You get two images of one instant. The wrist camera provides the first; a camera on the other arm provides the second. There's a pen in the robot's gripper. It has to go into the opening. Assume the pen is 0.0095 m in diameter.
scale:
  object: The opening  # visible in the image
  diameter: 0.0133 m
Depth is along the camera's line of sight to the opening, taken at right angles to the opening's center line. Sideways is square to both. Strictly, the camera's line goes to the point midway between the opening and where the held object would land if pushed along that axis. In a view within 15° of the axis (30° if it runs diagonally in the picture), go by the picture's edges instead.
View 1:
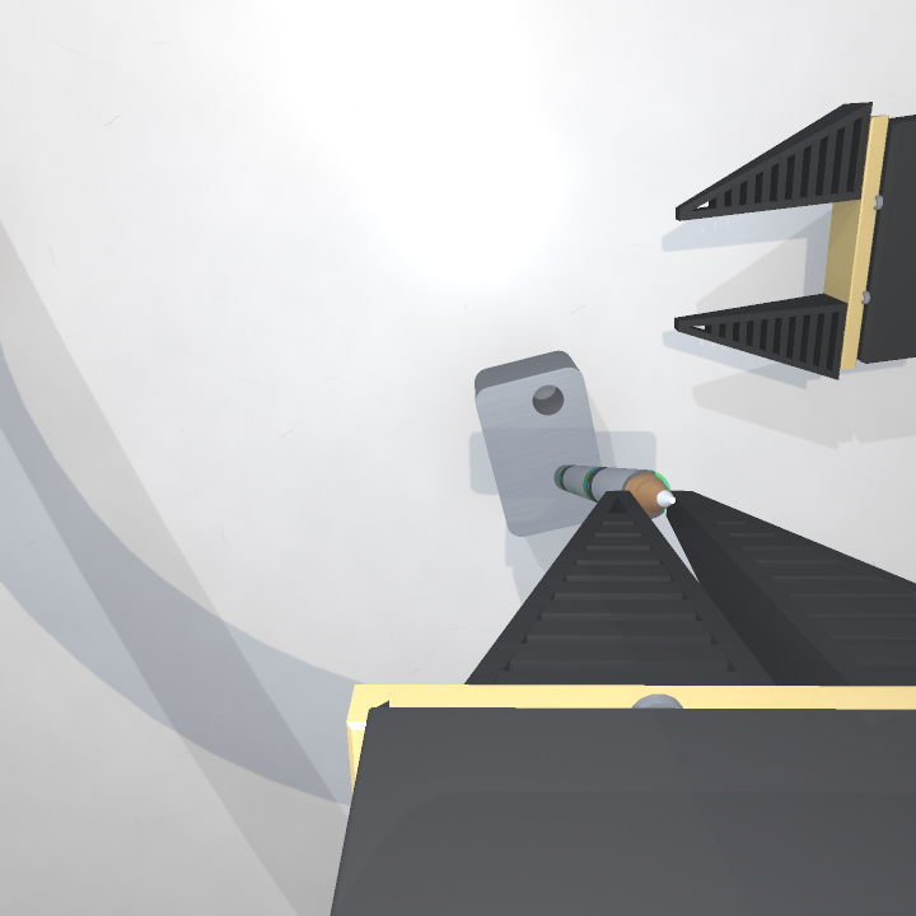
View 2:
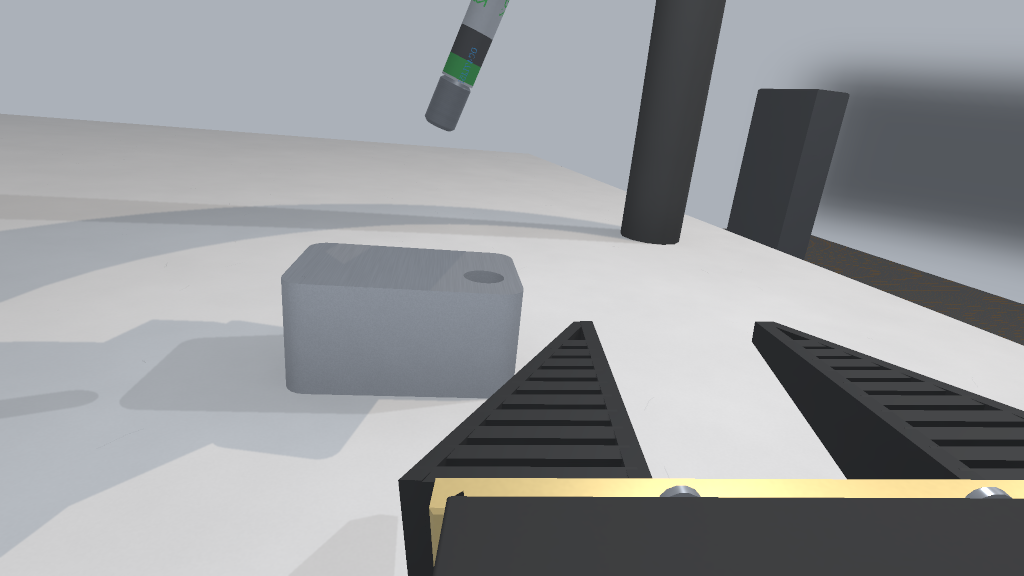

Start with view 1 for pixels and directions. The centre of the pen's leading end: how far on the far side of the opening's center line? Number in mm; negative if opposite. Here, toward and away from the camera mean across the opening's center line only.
16
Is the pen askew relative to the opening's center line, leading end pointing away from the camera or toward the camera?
away
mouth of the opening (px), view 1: (548, 400)
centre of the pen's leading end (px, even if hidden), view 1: (566, 477)
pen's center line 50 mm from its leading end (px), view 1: (587, 482)
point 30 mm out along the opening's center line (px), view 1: (556, 421)
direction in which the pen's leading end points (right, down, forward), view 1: [0.03, 0.00, 1.00]
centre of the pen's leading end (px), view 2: (438, 125)
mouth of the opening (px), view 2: (483, 276)
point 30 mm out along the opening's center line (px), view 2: (491, 183)
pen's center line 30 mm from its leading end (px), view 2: (480, 24)
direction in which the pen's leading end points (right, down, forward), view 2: [-0.44, 0.84, 0.32]
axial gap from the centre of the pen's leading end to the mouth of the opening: 45 mm
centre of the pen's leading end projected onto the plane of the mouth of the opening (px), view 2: (431, 272)
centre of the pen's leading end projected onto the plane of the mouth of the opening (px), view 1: (552, 438)
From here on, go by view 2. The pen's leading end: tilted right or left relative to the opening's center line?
left
